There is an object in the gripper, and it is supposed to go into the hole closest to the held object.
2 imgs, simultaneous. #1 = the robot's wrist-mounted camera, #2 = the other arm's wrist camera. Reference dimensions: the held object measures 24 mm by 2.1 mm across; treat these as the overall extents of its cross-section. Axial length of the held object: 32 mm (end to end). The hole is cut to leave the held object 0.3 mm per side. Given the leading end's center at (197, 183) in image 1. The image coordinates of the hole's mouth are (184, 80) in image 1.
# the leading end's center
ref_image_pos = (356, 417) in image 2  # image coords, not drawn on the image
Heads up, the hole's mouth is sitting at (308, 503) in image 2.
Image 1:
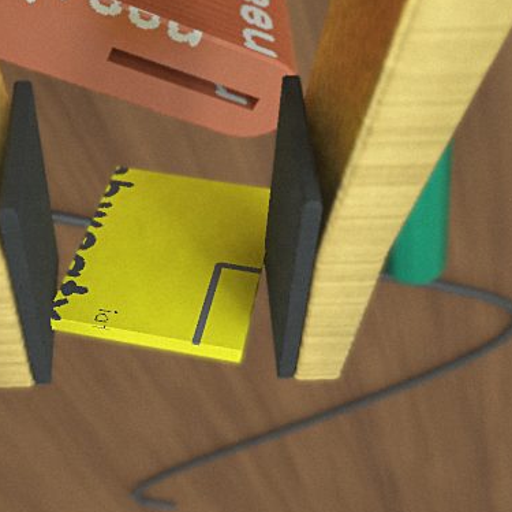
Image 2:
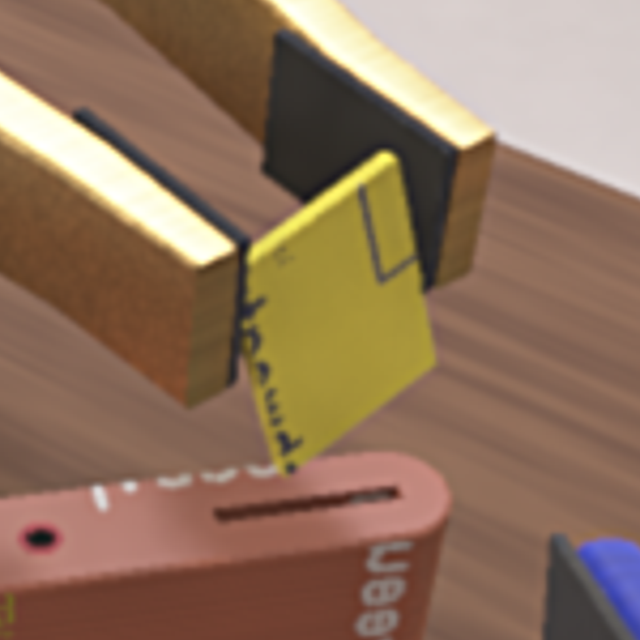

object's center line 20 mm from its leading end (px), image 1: (165, 274)
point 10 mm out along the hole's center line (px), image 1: (187, 124)
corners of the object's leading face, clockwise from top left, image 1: (117, 165), (280, 189), (279, 201), (117, 177)
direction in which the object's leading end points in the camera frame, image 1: [0.23, -0.68, 0.69]
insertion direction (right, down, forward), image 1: [-0.02, -0.79, 0.61]
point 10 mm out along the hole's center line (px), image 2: (316, 445)
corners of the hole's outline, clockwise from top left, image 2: (212, 508), (397, 484), (404, 498), (217, 523)
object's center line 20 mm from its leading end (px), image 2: (327, 294)
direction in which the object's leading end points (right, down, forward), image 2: [0.26, 0.64, 0.72]
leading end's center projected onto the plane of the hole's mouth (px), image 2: (340, 521)
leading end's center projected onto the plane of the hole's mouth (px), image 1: (193, 104)
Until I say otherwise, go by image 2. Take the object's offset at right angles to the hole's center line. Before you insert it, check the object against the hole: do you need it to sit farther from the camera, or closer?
Farther
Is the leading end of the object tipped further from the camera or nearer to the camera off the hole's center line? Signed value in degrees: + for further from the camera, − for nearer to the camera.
6
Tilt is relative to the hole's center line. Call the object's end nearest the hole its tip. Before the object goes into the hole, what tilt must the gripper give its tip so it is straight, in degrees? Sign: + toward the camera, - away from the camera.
+6°
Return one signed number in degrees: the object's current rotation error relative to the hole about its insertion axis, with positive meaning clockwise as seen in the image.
-24
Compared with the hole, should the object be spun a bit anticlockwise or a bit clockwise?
clockwise
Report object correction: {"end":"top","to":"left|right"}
{"end":"top","to":"right"}
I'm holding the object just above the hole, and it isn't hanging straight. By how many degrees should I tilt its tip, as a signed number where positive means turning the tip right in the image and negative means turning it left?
-16°
